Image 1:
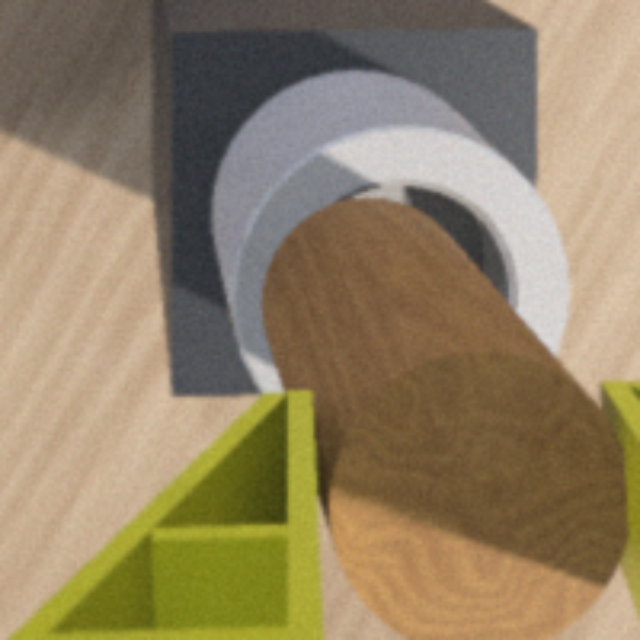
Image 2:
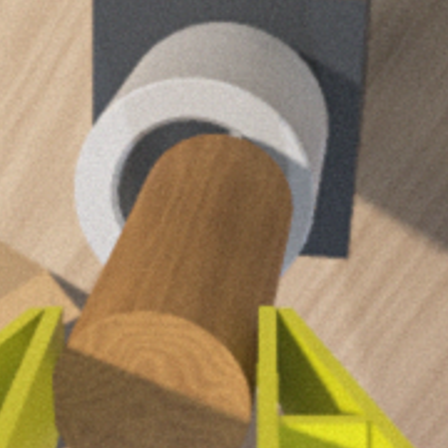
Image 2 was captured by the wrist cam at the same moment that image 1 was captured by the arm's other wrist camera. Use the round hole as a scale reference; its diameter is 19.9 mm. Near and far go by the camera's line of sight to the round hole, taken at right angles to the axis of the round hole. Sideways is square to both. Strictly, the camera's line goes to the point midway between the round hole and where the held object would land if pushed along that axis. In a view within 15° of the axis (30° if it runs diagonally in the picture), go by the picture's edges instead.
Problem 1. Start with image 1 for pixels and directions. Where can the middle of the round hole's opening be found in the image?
[401, 296]

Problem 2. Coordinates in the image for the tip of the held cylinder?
[367, 303]

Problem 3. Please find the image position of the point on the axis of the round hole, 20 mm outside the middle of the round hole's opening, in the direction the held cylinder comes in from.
[438, 361]

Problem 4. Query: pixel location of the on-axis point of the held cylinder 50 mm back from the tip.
[471, 486]

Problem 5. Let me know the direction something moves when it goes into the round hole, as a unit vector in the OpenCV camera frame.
[-0.05, -0.04, 1.00]

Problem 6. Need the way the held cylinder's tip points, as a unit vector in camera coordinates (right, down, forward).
[-0.05, -0.01, 1.00]

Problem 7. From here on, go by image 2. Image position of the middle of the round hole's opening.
[193, 196]

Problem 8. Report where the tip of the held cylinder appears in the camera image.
[218, 205]

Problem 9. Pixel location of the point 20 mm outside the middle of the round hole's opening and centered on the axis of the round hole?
[170, 250]

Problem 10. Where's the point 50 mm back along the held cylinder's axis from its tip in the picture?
[155, 387]

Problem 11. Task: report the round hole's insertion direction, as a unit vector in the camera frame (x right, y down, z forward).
[0.09, -0.34, 0.94]

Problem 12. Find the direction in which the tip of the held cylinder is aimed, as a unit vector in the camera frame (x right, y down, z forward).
[0.09, -0.37, 0.92]

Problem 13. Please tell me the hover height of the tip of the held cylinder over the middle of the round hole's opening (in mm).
3 mm

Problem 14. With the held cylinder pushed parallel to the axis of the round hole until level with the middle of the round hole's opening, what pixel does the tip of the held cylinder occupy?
[220, 199]

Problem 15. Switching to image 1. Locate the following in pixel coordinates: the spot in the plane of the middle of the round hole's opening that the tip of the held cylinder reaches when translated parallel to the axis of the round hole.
[363, 295]

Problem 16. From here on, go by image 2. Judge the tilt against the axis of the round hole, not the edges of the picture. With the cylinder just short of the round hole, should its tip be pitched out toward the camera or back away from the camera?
Back away from the camera

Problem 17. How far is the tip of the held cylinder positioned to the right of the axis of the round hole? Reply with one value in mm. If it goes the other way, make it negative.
3

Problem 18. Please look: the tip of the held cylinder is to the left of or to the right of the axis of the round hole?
Right

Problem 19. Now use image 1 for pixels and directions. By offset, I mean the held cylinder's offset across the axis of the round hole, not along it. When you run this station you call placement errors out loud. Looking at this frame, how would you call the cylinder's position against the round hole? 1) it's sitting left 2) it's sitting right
1

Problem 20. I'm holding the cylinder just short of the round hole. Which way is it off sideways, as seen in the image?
Left.

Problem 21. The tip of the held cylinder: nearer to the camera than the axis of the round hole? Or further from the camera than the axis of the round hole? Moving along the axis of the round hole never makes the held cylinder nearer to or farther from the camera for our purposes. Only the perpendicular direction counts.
Nearer

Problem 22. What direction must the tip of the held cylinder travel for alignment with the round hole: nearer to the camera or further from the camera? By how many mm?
Further, 2 mm
